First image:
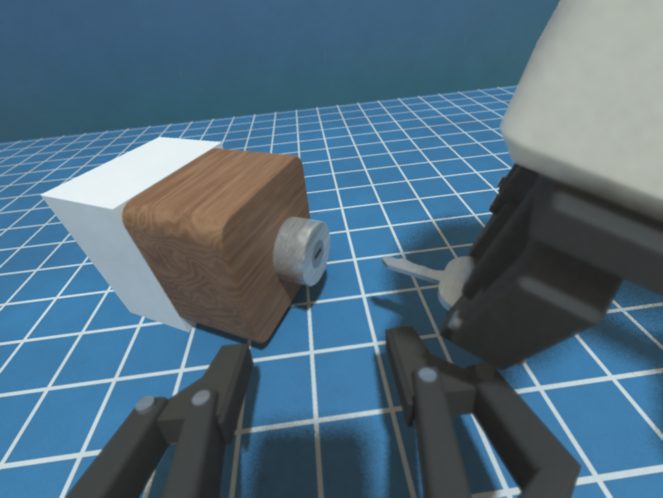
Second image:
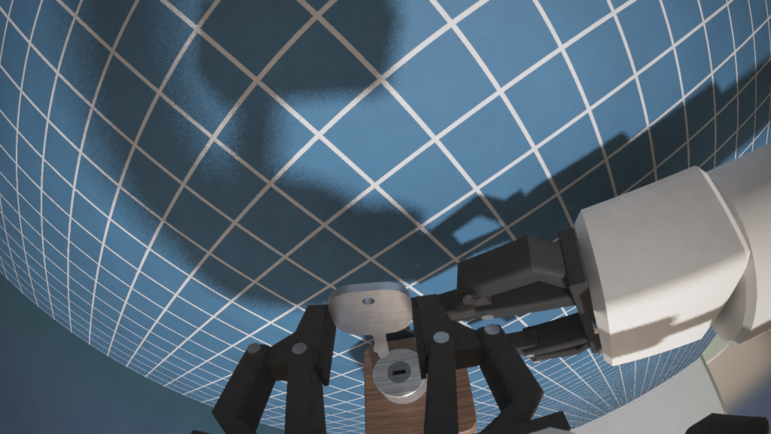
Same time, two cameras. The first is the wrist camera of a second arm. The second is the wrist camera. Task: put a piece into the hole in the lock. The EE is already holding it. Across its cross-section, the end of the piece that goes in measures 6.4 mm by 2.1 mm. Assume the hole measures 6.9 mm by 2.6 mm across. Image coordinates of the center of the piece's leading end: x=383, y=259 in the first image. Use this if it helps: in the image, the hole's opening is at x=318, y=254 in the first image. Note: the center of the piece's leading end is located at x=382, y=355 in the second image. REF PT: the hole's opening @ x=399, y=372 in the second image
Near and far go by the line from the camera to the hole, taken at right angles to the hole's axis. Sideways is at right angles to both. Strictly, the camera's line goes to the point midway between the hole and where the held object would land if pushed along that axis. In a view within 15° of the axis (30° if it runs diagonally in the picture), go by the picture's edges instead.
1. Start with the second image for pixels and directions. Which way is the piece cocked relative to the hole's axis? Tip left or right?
left
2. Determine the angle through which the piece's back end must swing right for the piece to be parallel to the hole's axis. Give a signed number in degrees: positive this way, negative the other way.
-8
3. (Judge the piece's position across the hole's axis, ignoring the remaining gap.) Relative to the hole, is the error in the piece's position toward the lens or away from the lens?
Toward the lens
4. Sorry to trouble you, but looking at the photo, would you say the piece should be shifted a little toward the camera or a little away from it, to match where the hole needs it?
away
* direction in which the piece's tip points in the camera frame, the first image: [-0.86, -0.27, 0.43]
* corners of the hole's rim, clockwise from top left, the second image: x=392, y=370, x=405, y=368, x=405, y=373, x=392, y=375
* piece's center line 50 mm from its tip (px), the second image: x=366, y=287
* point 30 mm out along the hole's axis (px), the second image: x=385, y=348
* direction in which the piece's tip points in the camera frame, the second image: [0.09, 0.77, 0.63]
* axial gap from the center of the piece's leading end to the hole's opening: 27 mm
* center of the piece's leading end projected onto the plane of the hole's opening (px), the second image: x=395, y=376
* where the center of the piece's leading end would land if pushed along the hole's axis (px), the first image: x=319, y=247
